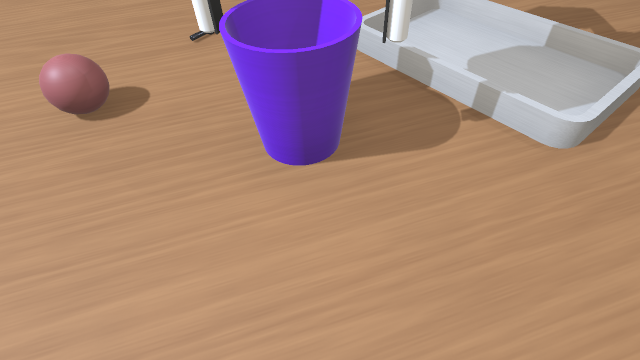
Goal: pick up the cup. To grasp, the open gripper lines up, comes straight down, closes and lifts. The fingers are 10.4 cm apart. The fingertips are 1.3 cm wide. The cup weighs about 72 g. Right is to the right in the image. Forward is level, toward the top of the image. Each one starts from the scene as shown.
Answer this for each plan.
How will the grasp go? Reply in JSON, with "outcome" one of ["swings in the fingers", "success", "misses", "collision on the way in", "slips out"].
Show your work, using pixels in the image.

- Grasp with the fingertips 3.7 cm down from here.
Open fingertips: (233, 80) and (378, 90)
Their height above the table: 4.1 cm
Way in: clear.
The fingers overlap it by 5.1 cm from their tips.
Width at the pads: 7.9 cm
Once gripped, the pads press on it about 15° from head-on.
Weight: about 72 g
Center of mass: (297, 90), 1.0 cm horizontally from the middle of where it's gripped
The pads can hold that.
Answer: {"outcome": "success"}

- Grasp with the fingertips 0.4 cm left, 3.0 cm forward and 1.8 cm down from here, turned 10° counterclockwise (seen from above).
Open fingertips: (226, 41) and (370, 36)
Their height above the table: 6.0 cm
Way in: clear.
The fingers overlap it by 3.2 cm from their tips.
They meet a corner or a slope.
That's too steep for friction to hold.
Answer: {"outcome": "slips out"}

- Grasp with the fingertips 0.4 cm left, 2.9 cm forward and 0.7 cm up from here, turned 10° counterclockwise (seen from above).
Open fingertips: (218, 7) and (373, 2)
Their height above the table: 8.5 cm
Way in: clear.
The fingers overlap it by 0.7 cm from their tips.
They meet a corner or a slope.
That's too steep for friction to hold.
Answer: {"outcome": "slips out"}

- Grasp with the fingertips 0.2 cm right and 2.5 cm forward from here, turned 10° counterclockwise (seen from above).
Open fingertips: (228, 19) and (381, 14)
Their height above the table: 7.8 cm
Way in: clear.
The fingers overlap it by 1.4 cm from their tips.
They meet a corner or a slope.
That's too steep for friction to hold.
Answer: {"outcome": "slips out"}

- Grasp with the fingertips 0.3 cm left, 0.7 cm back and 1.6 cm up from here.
Open fingertips: (208, 8) and (380, 15)
Their height above the table: 9.5 cm
Way in: clear.
Between the pads: nothing. They close 0.2 cm short of it.
Answer: {"outcome": "misses"}
